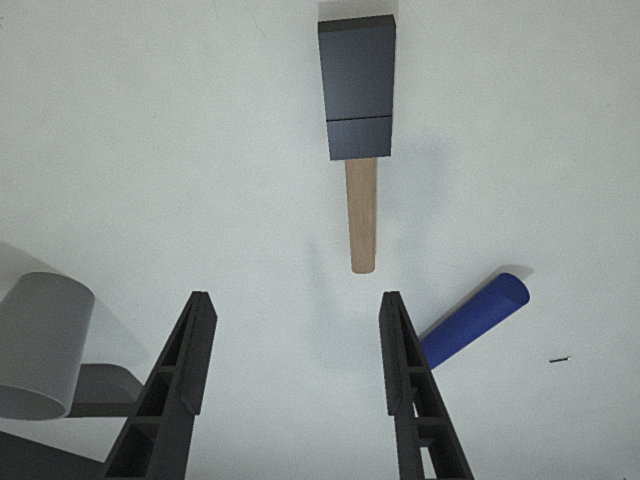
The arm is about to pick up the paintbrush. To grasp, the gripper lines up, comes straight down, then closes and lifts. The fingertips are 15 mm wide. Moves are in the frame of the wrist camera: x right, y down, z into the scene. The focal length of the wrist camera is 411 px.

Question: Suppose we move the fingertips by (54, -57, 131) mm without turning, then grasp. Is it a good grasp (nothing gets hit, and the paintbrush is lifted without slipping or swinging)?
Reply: No

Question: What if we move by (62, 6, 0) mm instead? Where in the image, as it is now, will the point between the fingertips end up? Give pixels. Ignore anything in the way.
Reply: (498, 324)

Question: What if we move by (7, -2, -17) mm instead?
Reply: (319, 306)
